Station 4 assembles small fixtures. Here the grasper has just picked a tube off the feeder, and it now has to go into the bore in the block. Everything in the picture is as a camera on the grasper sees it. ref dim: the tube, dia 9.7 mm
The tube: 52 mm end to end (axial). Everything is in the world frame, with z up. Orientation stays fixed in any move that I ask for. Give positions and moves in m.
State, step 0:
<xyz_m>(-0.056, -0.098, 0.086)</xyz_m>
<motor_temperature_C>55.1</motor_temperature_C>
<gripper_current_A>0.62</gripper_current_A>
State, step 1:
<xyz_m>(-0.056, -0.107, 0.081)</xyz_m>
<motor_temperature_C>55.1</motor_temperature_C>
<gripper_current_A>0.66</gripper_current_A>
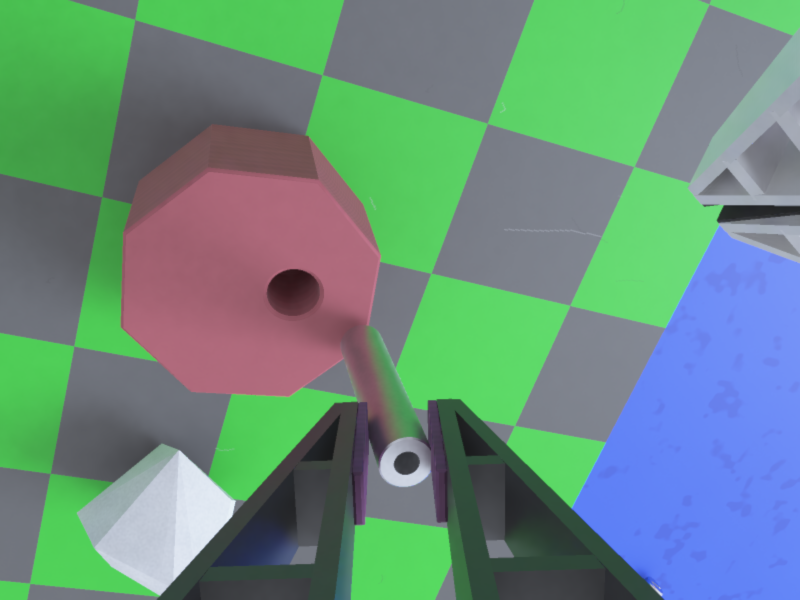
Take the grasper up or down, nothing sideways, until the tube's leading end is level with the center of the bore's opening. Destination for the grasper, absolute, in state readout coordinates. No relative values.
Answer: (-0.056, -0.107, 0.078)

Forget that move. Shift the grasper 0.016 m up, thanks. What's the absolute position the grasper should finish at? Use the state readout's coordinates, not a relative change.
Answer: (-0.056, -0.107, 0.097)

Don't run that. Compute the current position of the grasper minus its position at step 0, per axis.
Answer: (0.000, -0.009, -0.005)
